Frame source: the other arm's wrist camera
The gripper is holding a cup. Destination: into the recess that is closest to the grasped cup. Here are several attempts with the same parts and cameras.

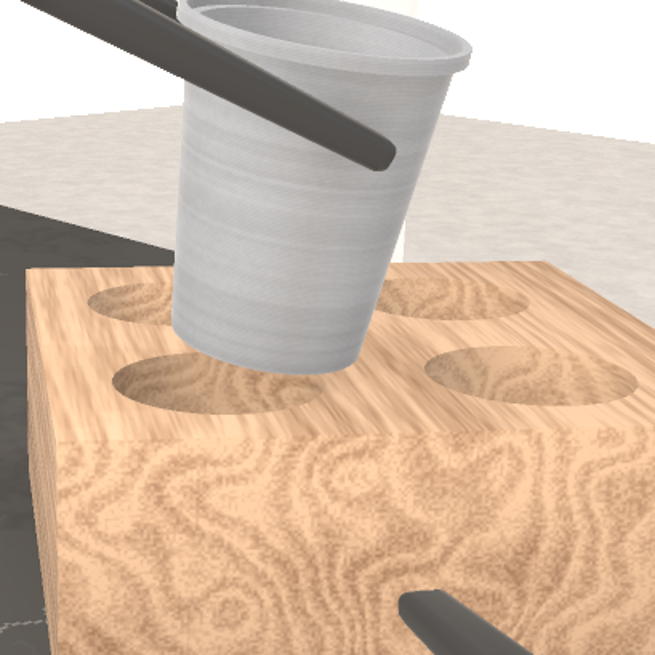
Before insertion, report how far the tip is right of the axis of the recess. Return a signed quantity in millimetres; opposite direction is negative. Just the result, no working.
6.4

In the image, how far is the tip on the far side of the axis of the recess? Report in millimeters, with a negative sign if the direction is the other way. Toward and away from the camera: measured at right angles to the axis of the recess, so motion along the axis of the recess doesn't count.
1.9

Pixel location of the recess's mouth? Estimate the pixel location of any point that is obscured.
[218, 381]

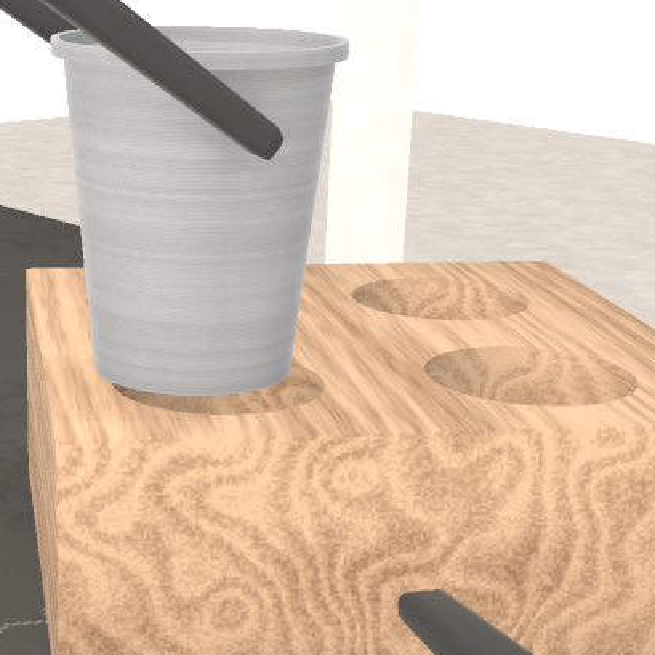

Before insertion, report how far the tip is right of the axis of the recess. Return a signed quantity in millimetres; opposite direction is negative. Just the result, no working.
-3.6

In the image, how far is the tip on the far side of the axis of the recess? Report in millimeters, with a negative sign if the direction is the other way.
-5.1

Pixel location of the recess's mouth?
[218, 381]

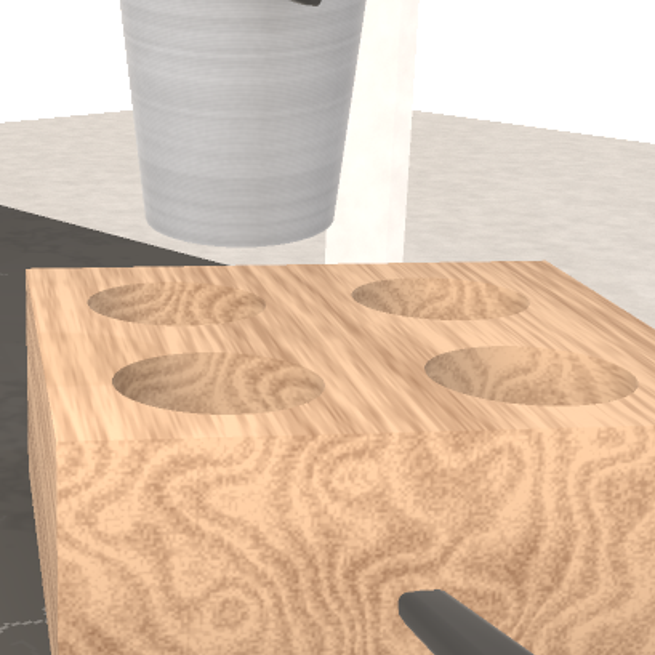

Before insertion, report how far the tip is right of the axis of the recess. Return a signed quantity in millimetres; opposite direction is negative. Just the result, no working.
2.3

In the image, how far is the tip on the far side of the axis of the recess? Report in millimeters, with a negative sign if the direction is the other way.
9.2

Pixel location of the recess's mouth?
[218, 381]
